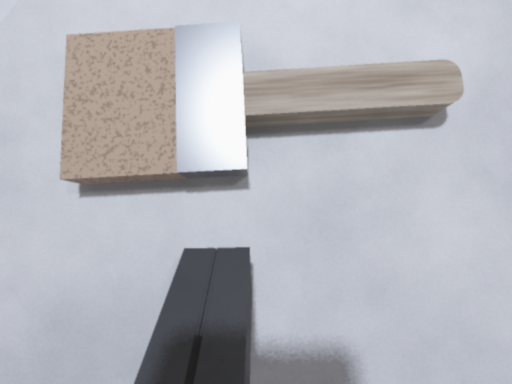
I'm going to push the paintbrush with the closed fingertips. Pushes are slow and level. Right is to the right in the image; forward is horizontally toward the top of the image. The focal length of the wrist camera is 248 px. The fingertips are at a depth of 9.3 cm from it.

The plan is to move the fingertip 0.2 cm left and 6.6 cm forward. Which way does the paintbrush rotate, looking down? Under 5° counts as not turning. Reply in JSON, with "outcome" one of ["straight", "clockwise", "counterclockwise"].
{"outcome": "straight"}

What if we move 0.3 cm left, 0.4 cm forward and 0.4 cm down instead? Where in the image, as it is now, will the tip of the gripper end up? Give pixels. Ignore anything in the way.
(214, 257)
